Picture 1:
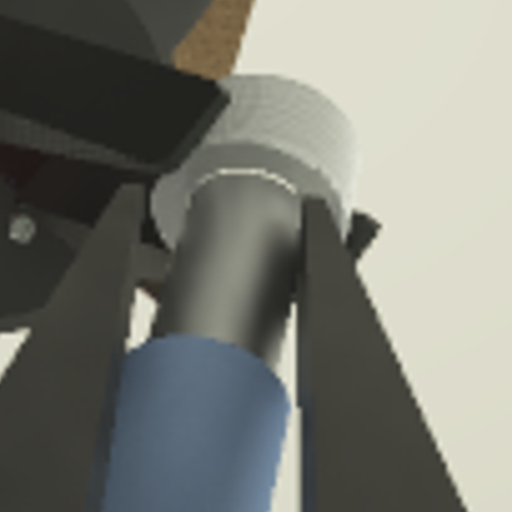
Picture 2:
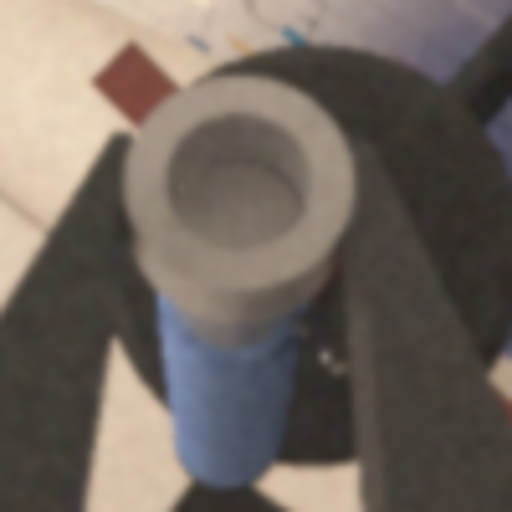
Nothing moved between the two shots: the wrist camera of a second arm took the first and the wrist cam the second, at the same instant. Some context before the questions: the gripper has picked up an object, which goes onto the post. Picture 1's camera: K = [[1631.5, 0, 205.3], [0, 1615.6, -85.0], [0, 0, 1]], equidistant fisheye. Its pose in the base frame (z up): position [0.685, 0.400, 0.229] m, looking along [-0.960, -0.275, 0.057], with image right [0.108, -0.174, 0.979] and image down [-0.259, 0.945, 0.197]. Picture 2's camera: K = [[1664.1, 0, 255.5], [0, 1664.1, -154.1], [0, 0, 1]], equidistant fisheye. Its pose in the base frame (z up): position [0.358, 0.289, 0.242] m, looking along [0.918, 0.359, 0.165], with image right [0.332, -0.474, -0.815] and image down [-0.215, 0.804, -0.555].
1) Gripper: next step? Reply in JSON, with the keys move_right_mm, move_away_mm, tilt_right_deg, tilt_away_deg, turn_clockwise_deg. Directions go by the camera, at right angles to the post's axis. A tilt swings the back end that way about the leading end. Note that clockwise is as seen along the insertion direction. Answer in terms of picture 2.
{"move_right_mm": 0.0, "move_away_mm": 0.0, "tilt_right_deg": 0, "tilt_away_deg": 0, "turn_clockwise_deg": 0}
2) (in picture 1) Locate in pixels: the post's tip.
(247, 218)
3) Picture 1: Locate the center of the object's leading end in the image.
(248, 217)
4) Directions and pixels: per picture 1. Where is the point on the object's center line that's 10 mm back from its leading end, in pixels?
(262, 162)
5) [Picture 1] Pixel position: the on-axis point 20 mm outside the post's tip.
(275, 111)
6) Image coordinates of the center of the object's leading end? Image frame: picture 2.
(237, 221)
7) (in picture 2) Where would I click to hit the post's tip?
(237, 221)
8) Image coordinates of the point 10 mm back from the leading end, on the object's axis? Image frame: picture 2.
(238, 188)
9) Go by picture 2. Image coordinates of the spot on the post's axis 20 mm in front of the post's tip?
(240, 152)
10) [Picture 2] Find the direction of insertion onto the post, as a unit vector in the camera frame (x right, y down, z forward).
[-0.02, 0.53, 0.85]
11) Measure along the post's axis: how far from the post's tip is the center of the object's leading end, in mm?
0 mm
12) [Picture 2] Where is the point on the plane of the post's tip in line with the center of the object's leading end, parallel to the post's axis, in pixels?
(237, 221)
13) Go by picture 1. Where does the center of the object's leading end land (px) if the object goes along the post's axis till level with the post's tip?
(247, 218)
